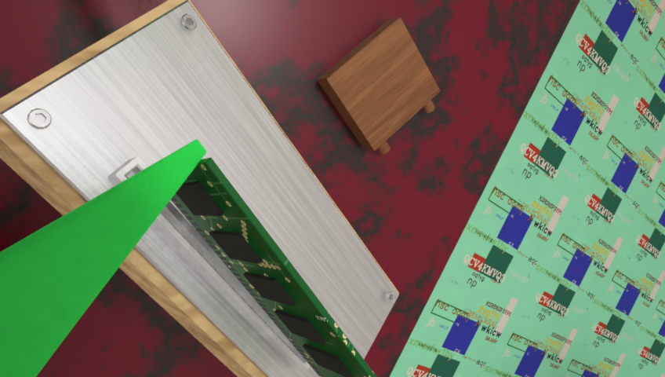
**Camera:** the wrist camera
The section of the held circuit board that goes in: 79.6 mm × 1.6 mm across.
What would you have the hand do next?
Swing the held circuit board's rear end 2° up in the image, pivoting on its leading end. Roll it 3° counterclockwise, as seen from its rear end. Move the held circuit board 1.8 mm up in the image. Then guide it straight in.
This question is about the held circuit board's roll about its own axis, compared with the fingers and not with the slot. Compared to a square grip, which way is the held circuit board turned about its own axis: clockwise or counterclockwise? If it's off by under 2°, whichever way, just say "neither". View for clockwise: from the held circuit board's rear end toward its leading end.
neither
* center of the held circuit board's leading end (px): (246, 286)
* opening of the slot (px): (232, 277)
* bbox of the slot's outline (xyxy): [126, 166, 311, 363]
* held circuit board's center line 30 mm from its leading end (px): (313, 303)
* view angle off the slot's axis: 30°
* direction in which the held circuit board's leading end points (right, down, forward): [-0.65, 0.04, 0.76]
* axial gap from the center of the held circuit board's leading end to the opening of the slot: 9.0 mm
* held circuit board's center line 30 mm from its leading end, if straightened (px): (317, 298)
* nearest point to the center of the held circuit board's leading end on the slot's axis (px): (248, 279)
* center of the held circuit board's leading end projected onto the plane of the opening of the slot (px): (230, 283)
